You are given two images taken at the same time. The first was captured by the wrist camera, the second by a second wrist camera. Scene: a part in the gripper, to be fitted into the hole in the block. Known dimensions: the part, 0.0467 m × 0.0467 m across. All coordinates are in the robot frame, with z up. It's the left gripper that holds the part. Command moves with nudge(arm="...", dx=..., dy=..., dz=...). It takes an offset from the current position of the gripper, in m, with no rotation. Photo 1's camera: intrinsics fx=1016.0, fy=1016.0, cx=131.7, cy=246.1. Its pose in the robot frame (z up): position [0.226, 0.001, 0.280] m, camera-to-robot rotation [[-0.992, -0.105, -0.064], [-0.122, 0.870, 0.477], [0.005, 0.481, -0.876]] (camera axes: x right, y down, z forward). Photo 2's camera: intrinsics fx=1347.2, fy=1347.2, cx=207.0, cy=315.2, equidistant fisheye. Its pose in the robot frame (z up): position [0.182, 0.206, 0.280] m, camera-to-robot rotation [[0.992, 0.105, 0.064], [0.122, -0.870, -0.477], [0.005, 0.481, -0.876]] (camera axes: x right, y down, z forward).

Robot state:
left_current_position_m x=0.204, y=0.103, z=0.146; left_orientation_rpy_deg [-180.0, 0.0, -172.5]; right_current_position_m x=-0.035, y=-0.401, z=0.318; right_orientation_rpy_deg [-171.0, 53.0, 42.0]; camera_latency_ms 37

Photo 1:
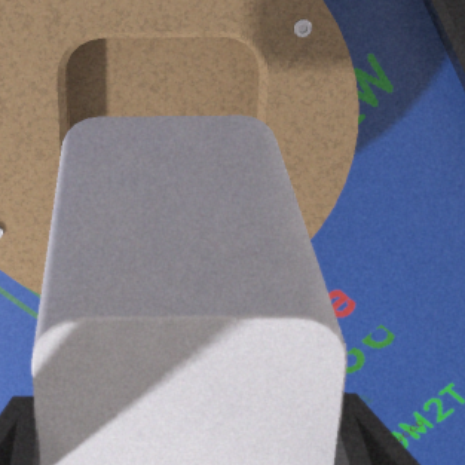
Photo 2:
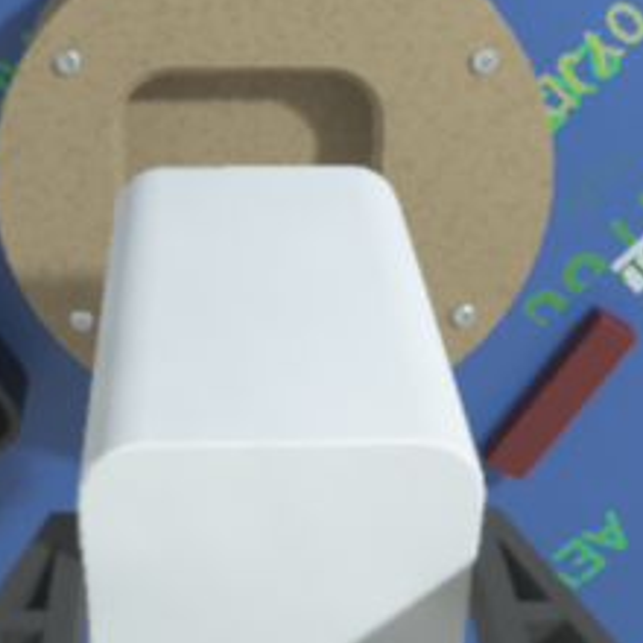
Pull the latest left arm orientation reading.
[-180.0, 0.0, -172.5]

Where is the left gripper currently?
x=0.204, y=0.103, z=0.146

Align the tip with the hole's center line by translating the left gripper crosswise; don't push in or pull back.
nudge(arm="left", dx=0.000, dy=-0.001, dz=0.000)

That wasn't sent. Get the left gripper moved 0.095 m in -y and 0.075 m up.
nudge(arm="left", dx=0.000, dy=-0.095, dz=0.075)
